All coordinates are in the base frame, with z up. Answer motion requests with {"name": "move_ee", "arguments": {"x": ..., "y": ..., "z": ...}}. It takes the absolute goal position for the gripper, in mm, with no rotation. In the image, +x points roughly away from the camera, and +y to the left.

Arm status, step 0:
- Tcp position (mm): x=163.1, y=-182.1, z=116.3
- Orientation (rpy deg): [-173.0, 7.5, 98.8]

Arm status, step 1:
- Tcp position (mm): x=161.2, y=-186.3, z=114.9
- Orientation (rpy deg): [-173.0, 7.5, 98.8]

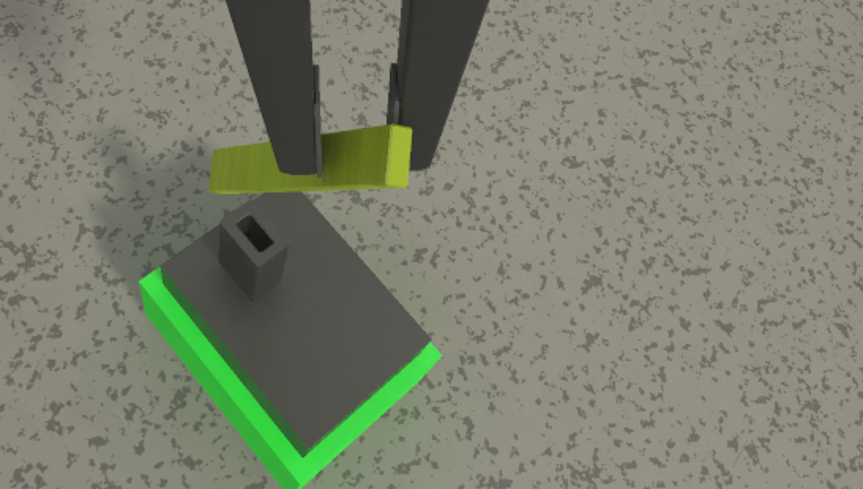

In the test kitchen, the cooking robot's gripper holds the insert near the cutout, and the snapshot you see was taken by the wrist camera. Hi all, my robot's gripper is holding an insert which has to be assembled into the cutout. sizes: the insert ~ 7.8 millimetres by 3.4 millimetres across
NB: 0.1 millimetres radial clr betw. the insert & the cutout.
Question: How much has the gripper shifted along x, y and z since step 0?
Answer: x=-1.9, y=-4.2, z=-1.4
